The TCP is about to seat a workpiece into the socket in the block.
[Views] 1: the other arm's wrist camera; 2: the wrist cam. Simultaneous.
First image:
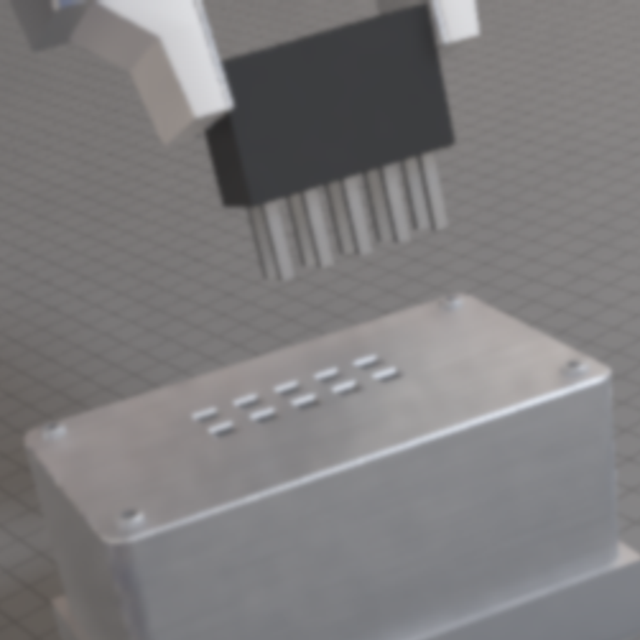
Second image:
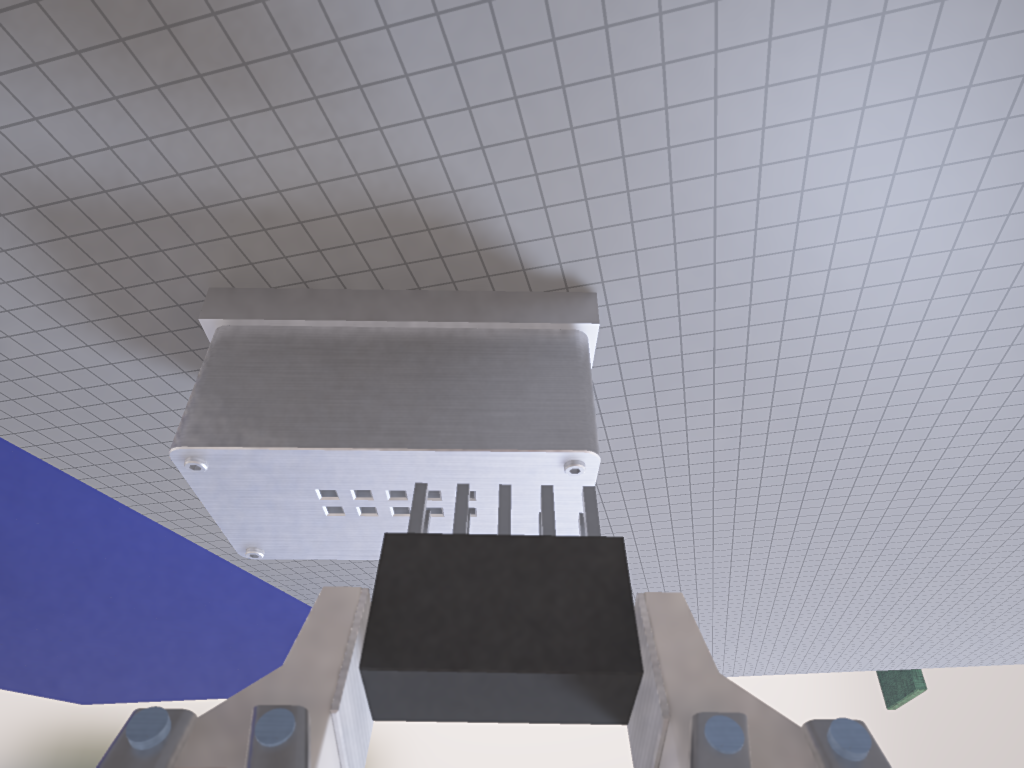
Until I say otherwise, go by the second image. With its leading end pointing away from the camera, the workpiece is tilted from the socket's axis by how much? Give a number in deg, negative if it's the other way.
11

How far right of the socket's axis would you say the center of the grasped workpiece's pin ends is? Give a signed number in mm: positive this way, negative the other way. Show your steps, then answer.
Leading end at [504, 502], socket at [398, 503]
Gap along the axis ≈ 13.0 mm
Pushed straight in, it lands at [505, 446]
Its miss has a component of 101.8 px right
Scale that way ≈ 4.51 px/mm
Offset = 101.8 / 4.51 = 22.6 mm
Answer: 22.6

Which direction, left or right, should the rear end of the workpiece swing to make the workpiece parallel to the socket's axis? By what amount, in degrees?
right, 2°

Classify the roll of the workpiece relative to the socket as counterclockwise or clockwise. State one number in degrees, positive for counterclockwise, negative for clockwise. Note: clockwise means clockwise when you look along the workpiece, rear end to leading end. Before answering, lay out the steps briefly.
Across its leading end, its midline runs from [417, 500] to [592, 503]
Matched to the socket, that would run from [417, 500] to [592, 503]
So it's rolled about 0°
Answer: 0

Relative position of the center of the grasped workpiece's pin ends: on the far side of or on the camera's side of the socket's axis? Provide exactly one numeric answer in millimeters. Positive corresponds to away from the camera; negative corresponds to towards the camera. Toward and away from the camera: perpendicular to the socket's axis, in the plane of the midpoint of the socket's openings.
-27.0

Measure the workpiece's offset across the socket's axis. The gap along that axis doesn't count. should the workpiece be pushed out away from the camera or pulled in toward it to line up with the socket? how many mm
pushed out away from the camera, 27.0 mm
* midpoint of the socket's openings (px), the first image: [299, 395]
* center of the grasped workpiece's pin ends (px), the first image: [355, 252]
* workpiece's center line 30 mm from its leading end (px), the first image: [318, 85]
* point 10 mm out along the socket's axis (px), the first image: [290, 341]
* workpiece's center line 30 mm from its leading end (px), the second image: [501, 646]
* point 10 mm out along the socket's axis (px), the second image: [394, 543]
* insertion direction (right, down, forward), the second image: [0.00, -0.78, 0.63]
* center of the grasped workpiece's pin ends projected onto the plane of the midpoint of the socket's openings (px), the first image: [364, 318]
